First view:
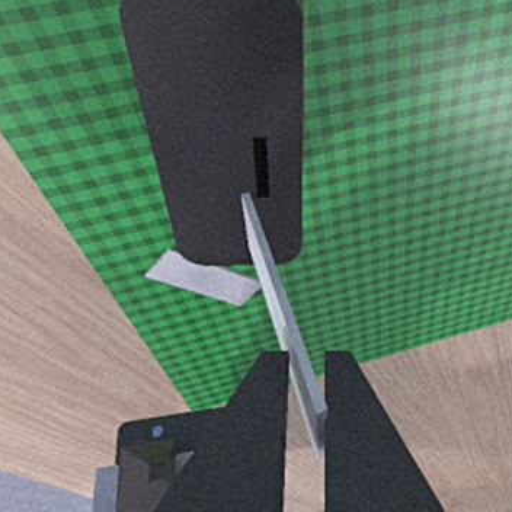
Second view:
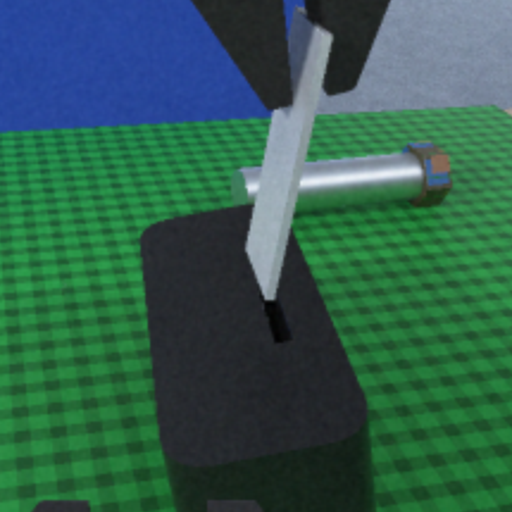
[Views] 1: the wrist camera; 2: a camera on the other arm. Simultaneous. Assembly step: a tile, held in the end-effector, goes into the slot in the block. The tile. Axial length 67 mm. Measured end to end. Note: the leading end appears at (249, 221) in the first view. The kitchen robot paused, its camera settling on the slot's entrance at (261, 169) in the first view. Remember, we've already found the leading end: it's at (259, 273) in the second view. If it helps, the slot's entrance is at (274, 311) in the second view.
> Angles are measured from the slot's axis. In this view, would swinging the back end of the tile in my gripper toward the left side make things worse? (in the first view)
No
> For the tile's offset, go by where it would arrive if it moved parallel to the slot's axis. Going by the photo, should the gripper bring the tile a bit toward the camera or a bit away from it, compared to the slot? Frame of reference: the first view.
A bit toward the camera, 7.2 mm.
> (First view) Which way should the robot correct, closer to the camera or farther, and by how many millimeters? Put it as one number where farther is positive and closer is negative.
-7.2 mm
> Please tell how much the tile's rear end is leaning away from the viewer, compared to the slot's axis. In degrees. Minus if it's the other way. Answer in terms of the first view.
-3
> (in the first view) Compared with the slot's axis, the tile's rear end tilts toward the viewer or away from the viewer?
Toward
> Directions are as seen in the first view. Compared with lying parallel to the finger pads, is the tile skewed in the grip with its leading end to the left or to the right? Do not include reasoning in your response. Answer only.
Left
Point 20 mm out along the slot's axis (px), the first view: (258, 211)
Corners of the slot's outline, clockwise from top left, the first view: (252, 137), (266, 137), (269, 198), (257, 198)
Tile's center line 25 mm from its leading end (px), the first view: (269, 282)
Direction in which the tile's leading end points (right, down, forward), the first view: [-0.35, -0.59, 0.73]
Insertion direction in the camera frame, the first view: [-0.05, -0.62, 0.78]
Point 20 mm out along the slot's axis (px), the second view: (266, 249)
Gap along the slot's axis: 17.5 mm
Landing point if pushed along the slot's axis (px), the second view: (266, 328)
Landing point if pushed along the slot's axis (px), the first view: (252, 184)
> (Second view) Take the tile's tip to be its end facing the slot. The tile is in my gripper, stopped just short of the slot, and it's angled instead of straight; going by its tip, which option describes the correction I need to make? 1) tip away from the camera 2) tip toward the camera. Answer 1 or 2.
1
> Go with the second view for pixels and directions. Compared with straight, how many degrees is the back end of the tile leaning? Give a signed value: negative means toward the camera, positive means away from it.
+3°
